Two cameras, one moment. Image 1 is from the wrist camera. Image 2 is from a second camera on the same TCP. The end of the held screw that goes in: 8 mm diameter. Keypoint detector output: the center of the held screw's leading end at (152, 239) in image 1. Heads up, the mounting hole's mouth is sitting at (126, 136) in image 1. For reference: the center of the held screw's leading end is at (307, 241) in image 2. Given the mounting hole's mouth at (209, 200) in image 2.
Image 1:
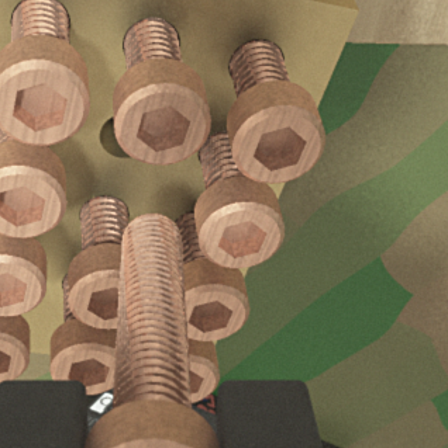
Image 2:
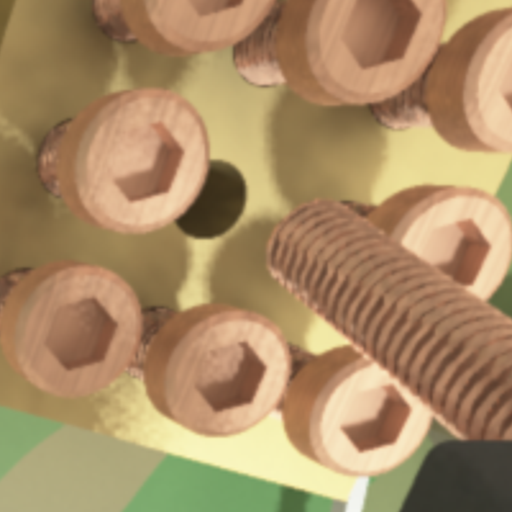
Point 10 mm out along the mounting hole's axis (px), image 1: (129, 175)
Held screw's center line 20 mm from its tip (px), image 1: (152, 311)
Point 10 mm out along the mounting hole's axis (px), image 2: (250, 204)
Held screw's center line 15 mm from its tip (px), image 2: (398, 311)
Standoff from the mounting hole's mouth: 27.1 mm
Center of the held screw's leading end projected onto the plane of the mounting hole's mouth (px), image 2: (187, 222)
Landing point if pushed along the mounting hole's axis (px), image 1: (139, 122)
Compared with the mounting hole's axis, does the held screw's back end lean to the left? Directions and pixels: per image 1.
Yes
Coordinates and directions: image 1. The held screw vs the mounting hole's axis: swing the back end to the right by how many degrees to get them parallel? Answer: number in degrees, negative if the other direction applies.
2.8
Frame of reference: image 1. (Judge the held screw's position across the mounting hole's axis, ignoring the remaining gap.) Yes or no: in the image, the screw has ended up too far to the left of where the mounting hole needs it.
No
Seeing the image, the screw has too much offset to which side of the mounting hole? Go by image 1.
The right
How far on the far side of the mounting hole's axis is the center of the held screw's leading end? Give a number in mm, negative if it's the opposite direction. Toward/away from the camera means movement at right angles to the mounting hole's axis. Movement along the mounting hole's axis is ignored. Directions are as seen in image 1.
-2.2
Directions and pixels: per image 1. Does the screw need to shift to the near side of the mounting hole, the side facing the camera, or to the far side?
far
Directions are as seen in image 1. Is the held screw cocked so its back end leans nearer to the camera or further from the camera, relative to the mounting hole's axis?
Nearer
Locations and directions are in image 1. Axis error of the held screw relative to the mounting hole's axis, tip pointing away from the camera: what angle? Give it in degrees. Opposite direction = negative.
16.4
